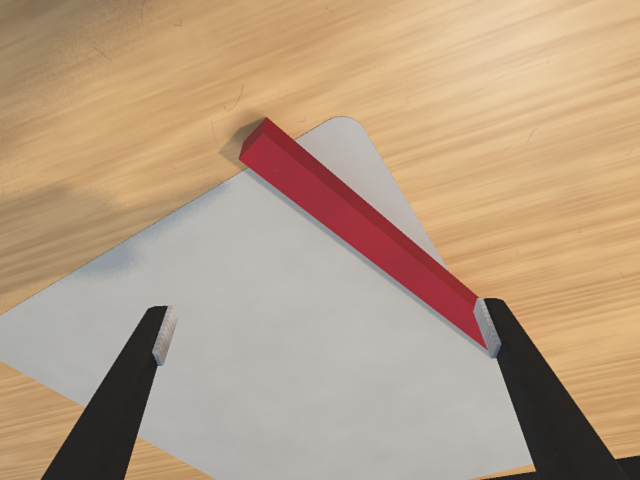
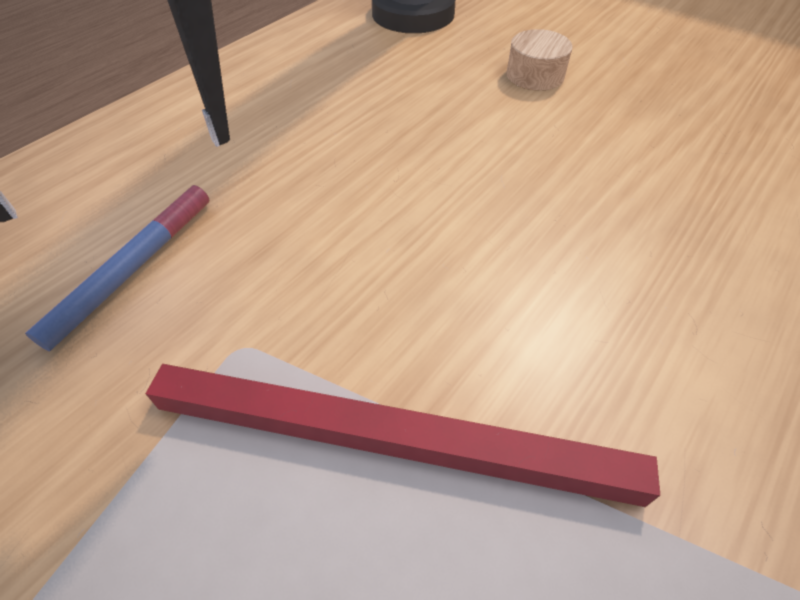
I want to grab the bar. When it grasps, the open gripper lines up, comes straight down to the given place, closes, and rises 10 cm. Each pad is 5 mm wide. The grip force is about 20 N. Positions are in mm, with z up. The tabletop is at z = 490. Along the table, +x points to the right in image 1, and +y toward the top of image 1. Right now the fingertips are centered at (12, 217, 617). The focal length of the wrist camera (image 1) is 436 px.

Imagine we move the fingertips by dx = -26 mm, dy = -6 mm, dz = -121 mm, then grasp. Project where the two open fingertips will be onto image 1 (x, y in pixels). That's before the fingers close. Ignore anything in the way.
(187, 127) and (343, 123)

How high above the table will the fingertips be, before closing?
6 mm

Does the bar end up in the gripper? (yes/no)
no

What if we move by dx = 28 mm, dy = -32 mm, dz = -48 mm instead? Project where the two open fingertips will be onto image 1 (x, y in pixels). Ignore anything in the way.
(299, 272) and (494, 267)

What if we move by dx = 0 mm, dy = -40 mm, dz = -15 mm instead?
(212, 358) and (434, 353)

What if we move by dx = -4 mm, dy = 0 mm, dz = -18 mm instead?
(179, 263) and (444, 257)

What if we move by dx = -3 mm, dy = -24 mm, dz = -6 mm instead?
(187, 348) and (439, 343)

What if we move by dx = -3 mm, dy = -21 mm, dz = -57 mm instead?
(216, 234) and (411, 229)

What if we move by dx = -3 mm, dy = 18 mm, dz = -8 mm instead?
(156, 235) and (468, 227)
